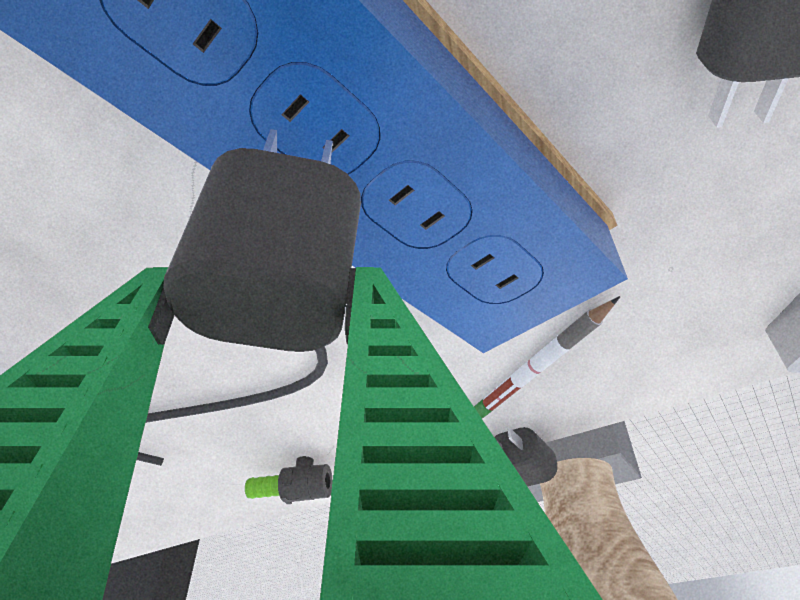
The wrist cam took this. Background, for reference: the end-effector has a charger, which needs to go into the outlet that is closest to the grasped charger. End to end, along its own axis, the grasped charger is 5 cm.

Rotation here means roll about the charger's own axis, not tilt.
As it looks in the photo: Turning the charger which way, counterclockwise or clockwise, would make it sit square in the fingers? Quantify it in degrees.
Counterclockwise, 11°
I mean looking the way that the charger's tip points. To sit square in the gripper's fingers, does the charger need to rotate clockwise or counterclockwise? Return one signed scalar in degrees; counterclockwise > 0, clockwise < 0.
+11
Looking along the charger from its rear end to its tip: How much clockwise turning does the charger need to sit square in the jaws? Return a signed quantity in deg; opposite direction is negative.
-11
